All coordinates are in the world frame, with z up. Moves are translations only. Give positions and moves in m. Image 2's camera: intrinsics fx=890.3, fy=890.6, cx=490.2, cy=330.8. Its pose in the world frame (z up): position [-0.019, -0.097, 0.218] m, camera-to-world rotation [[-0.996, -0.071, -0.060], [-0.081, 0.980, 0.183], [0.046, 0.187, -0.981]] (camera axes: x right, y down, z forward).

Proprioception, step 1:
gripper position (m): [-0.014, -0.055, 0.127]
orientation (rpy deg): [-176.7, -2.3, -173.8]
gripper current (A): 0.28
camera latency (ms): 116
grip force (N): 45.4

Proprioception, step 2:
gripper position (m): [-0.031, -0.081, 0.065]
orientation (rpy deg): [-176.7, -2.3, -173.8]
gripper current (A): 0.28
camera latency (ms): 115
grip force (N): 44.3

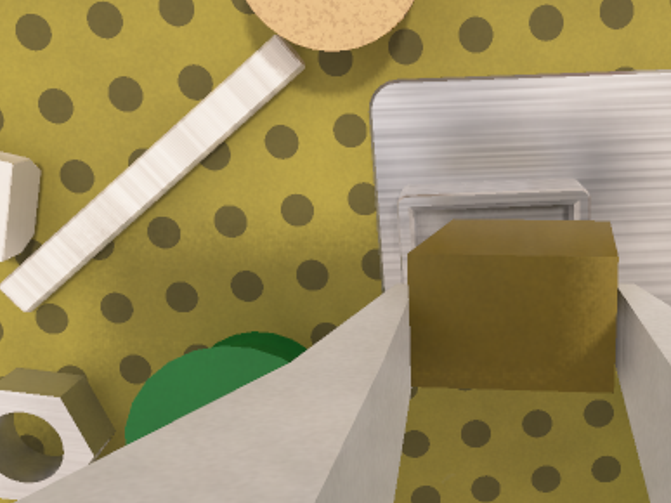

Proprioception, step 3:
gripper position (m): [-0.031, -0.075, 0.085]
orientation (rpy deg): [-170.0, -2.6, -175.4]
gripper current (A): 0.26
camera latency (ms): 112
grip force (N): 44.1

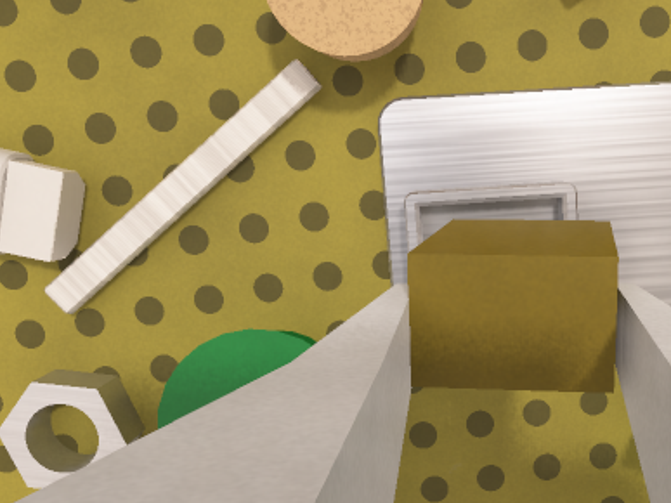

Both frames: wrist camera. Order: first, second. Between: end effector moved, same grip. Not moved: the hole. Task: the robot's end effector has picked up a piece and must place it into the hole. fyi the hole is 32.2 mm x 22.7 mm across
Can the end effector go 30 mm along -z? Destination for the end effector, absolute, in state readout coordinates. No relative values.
[-0.031, -0.075, 0.055]
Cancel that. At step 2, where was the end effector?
[-0.031, -0.081, 0.065]
